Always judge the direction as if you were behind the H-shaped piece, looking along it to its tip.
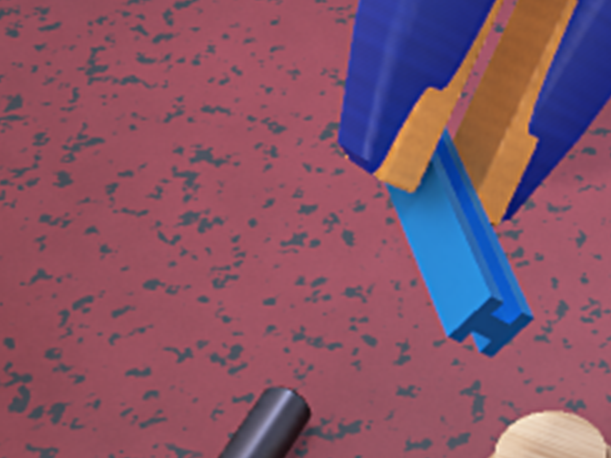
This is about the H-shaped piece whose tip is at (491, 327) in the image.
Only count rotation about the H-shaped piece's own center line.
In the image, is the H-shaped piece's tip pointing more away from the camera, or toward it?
Toward
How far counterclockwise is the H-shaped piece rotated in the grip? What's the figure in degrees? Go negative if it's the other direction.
7
